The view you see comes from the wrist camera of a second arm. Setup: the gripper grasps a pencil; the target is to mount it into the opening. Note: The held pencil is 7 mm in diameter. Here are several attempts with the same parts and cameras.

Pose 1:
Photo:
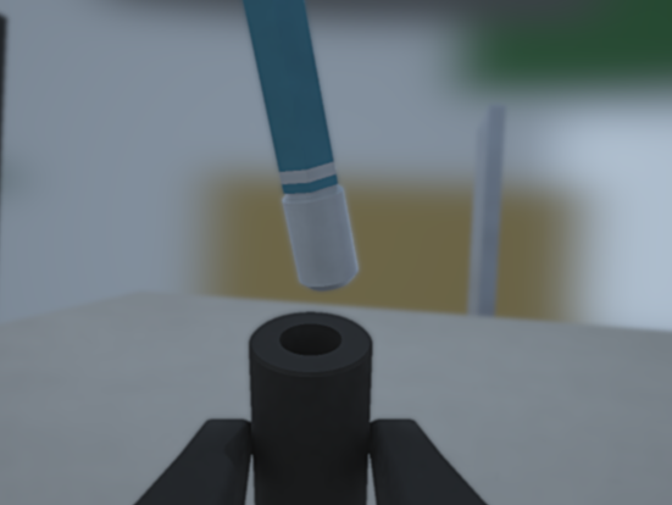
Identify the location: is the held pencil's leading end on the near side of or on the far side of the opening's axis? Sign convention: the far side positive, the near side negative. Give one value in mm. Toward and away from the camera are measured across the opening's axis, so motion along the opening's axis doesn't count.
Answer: -1
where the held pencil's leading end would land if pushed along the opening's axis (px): (329, 344)
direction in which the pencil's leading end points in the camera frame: [0.19, 0.94, 0.27]

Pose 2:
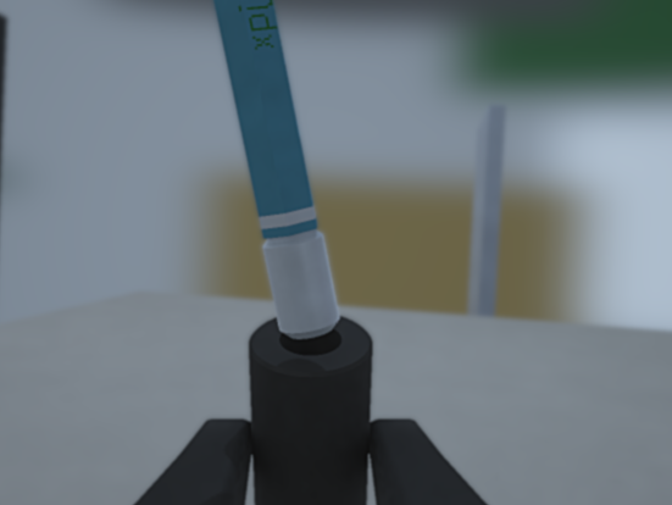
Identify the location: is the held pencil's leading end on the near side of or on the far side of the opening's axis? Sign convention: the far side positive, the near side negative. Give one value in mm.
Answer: -4
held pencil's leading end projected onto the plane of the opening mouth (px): (311, 356)
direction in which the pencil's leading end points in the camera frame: [0.19, 0.97, 0.12]

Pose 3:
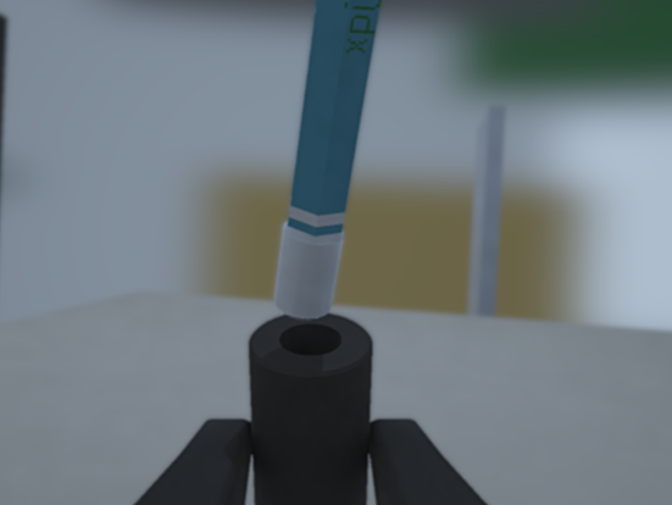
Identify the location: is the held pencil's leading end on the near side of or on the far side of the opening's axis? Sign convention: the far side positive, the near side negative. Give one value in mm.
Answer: 1
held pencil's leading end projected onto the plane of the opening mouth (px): (302, 336)
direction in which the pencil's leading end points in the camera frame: [-0.13, 0.89, 0.43]

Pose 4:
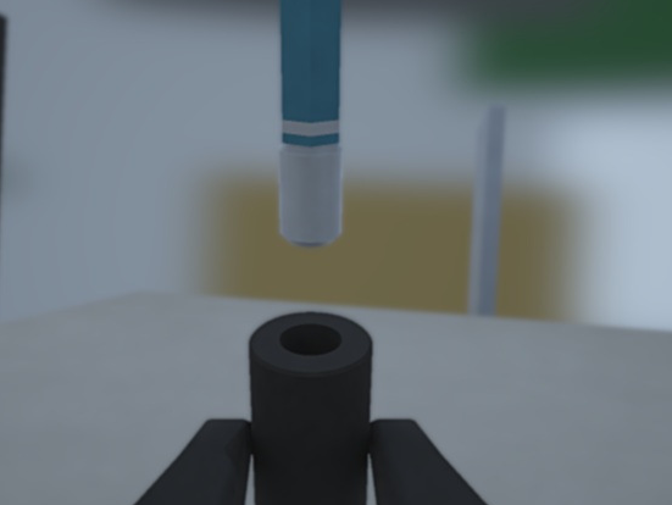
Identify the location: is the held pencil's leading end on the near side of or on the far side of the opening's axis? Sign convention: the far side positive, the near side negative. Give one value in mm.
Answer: 0
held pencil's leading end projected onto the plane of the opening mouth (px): (310, 339)
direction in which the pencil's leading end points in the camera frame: [0.00, 0.94, 0.35]

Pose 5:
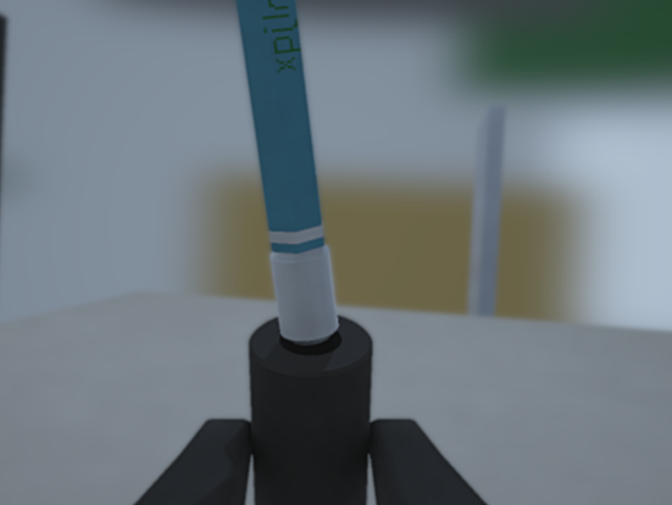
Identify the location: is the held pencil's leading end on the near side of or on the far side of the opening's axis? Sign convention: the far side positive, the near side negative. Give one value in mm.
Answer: 0
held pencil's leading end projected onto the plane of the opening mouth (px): (310, 339)
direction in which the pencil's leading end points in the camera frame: [0.12, 0.96, 0.27]

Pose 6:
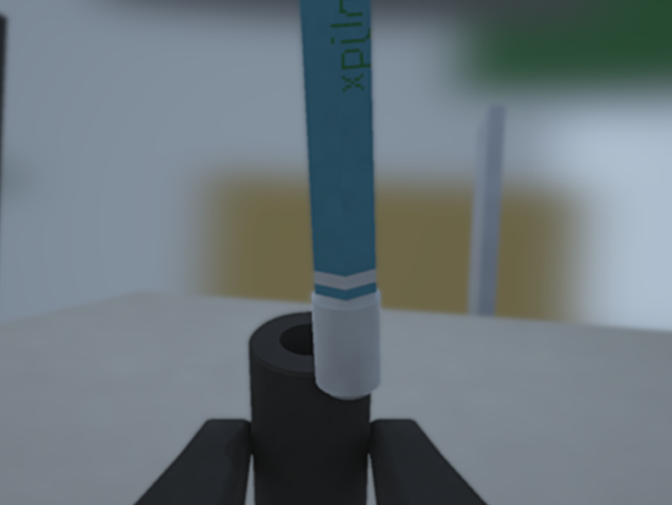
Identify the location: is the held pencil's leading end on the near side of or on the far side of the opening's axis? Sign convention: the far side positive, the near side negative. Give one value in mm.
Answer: -10
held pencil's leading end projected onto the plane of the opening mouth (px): (349, 388)
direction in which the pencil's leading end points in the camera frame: [0.05, 0.95, 0.32]

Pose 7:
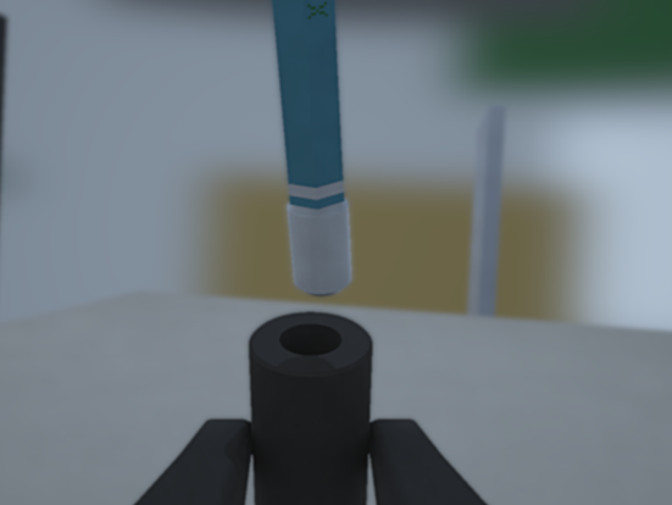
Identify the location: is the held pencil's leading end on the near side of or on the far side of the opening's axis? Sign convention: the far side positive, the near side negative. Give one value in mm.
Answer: 1
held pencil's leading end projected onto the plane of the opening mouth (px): (322, 333)
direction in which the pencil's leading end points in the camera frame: [0.07, 0.90, 0.43]

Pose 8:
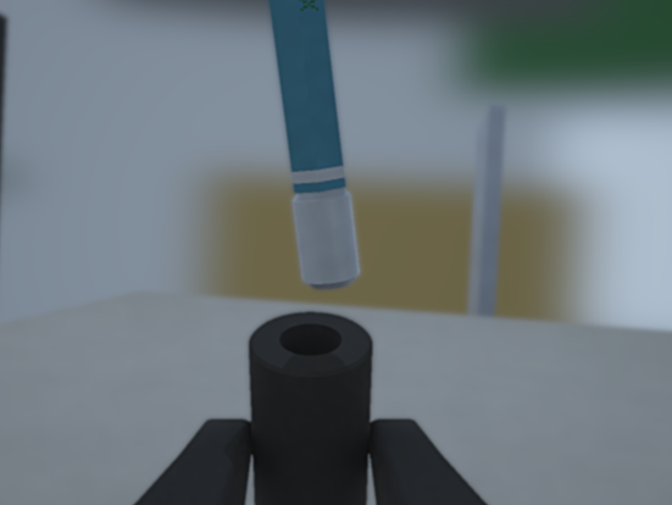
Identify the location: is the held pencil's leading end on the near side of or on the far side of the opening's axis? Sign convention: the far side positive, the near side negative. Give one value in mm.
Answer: 2
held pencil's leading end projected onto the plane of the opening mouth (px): (331, 331)
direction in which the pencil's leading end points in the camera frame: [0.13, 0.98, 0.16]
